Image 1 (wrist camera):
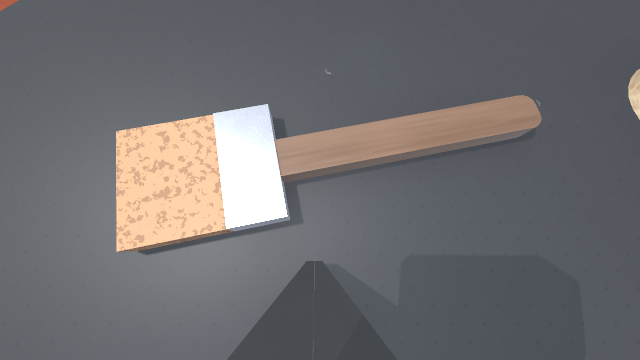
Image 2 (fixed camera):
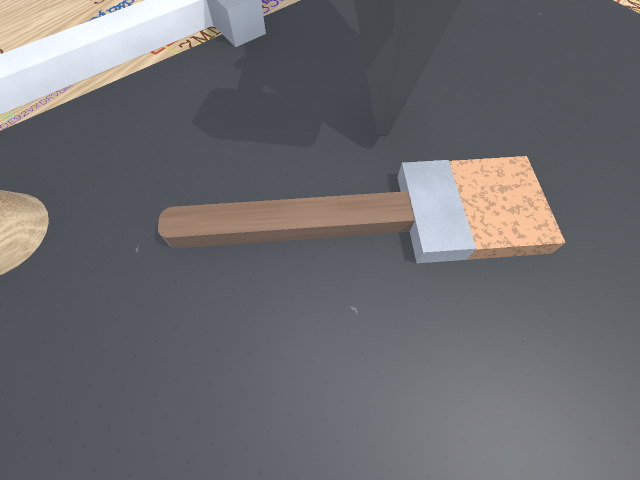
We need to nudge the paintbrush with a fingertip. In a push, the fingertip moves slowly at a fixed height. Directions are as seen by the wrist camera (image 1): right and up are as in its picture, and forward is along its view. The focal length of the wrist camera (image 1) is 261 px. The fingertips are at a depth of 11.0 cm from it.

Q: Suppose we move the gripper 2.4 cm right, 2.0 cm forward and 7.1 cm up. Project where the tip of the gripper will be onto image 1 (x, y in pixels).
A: (363, 118)

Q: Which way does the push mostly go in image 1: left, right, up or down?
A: up

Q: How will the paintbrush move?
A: It slides, and turns counterclockwise by about 15° (seen from above).
